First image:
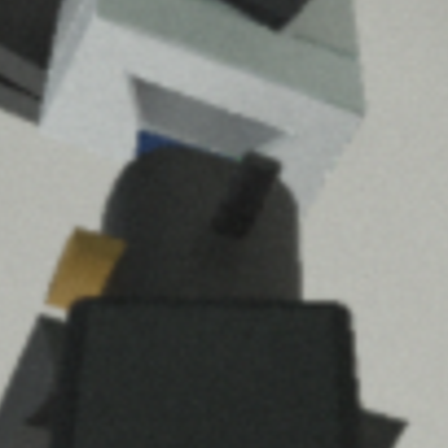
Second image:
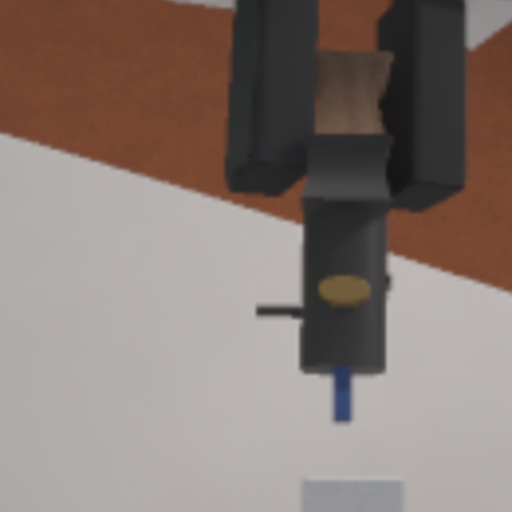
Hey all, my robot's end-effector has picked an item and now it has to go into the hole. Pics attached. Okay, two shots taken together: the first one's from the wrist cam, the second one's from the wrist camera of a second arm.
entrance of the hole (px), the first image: (201, 125)
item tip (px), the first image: (202, 162)
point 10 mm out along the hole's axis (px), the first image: (199, 194)
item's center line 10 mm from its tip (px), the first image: (199, 239)
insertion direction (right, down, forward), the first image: [0.00, -0.48, 0.88]
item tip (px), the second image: (342, 420)
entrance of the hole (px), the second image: (355, 478)
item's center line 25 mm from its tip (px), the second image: (344, 254)
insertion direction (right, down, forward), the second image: [-0.01, 1.00, -0.09]
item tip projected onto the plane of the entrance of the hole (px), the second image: (341, 477)
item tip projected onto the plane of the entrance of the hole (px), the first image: (203, 104)
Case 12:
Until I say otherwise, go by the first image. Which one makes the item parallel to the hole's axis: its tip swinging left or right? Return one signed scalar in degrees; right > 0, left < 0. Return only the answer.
0
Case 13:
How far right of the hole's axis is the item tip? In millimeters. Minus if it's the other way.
0
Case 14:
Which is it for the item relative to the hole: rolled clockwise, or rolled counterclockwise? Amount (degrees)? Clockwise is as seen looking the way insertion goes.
2° counterclockwise
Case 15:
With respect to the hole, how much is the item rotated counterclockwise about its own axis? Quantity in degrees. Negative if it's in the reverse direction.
2
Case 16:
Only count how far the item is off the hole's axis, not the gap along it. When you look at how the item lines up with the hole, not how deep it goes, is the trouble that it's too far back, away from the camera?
No
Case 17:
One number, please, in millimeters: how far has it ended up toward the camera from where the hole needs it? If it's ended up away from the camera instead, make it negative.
+2 mm
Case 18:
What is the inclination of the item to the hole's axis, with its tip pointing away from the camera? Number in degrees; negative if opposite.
0
